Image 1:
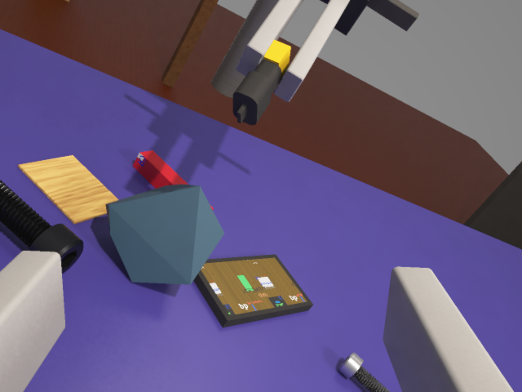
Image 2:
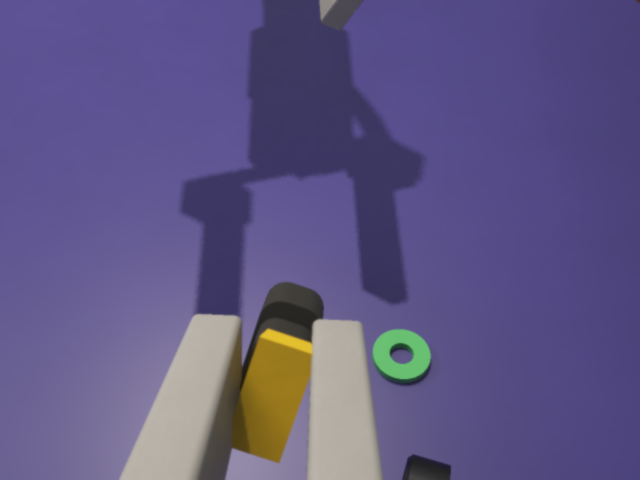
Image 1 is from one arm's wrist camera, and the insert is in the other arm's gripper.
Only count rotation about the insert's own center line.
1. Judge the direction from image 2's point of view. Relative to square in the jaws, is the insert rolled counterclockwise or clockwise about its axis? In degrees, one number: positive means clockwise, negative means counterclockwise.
16.0
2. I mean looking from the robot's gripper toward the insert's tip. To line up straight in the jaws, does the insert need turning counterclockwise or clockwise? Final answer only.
Counterclockwise
